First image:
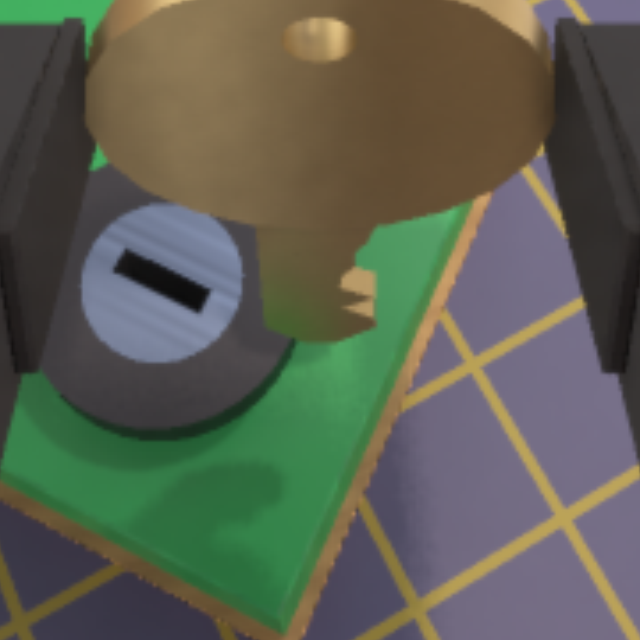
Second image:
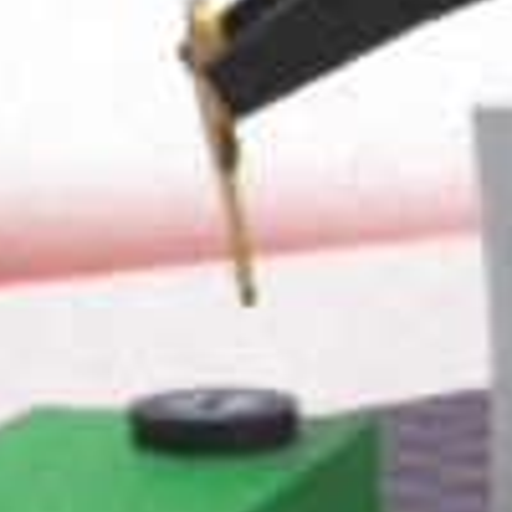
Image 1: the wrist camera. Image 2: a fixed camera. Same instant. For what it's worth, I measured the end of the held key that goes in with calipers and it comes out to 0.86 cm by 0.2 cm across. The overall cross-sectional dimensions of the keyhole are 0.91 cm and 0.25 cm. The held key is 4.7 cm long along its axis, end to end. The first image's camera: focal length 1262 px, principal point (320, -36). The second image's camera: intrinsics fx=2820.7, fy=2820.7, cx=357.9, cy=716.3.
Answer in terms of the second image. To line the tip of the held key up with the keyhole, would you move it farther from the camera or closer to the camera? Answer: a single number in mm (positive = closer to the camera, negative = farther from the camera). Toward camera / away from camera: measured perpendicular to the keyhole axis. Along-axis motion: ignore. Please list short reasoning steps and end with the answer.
The second image: tip at (248, 305), keyhole at (214, 402)
The first image: tip at (320, 330), keyhole at (162, 280)
Let g be the gap along the axis, d the offset away from the second image's camera, and s the offset to the right in the second image
s ≈ 5.7 mm
In the second image it looks 14.7 mm out along the axis: 0.98 g + 0.19 d = 14.7
In the first image it looks 10.4 mm across the axis (right is positive): 0.87 d - 0.49 s = 10.4
Solving: g = 12.1 mm, d = 15.2 mm
=> 15.2
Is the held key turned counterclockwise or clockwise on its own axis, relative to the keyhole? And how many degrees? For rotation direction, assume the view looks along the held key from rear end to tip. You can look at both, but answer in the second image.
26° counterclockwise
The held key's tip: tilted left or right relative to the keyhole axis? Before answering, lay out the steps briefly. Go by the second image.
Tip at (248, 305)
30 mm back along its center line: (215, 108)
If it were straight, that would be at (242, 105)
The difference has a component of 26.8 px left
At about 6.68 px/mm, that's 26.8 / 6.68 = 4.0 mm
Its rear end leans asin(4.0 / 30) = 8° that way, so its tip points right
=> Right
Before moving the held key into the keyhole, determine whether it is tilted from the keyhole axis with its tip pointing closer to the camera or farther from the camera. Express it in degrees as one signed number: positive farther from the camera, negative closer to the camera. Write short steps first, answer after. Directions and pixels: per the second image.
If it were straight, the held key would be seen about 81° from end-on
It's seen about 80° from end-on
Its rear end leans 81 - 80 = 1° closer to the camera, so its tip points farther from the camera
=> 1
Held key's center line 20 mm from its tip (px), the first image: (320, 211)
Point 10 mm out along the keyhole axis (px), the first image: (149, 245)
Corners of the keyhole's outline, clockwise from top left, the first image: (125, 247), (212, 290), (199, 314), (111, 271)
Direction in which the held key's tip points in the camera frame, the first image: [0.00, 0.62, 0.78]
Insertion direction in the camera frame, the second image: [0.02, 0.95, 0.30]
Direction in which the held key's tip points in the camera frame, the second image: [0.15, 0.93, 0.32]
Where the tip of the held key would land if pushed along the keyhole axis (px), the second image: (251, 383)
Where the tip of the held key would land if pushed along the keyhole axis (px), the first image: (320, 366)
